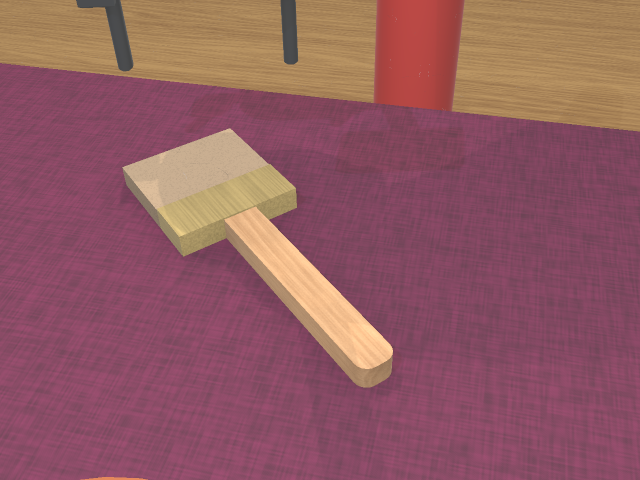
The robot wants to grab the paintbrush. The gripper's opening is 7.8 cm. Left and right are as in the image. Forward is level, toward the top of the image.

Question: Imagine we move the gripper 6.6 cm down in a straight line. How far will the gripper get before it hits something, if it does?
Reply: About 6.1 cm
